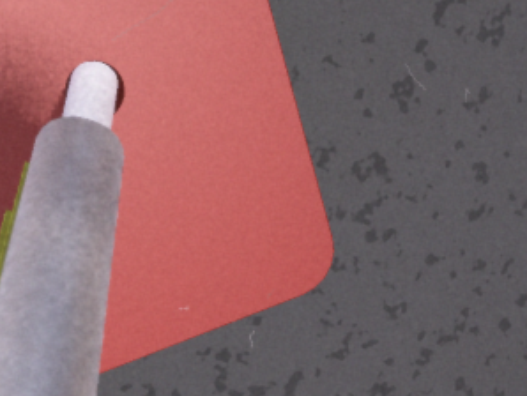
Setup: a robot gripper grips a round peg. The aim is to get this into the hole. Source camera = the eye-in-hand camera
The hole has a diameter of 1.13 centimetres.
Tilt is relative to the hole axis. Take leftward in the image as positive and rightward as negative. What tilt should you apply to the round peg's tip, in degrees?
14°
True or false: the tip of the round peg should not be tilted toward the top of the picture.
True
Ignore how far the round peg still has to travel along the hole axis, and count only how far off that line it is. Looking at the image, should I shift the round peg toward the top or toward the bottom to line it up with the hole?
Shift it toward the bottom of the image.
